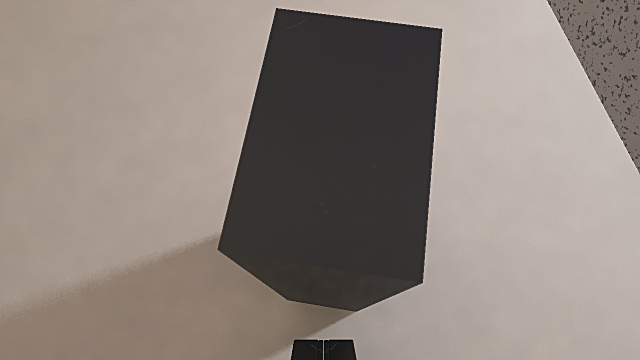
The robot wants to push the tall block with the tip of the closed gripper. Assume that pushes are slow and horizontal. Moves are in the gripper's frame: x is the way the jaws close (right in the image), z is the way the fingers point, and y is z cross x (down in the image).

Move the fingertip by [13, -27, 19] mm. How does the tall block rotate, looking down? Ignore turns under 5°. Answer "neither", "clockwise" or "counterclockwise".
counterclockwise

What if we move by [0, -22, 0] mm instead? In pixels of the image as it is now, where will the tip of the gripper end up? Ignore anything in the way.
[323, 301]

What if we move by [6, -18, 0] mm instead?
[340, 312]
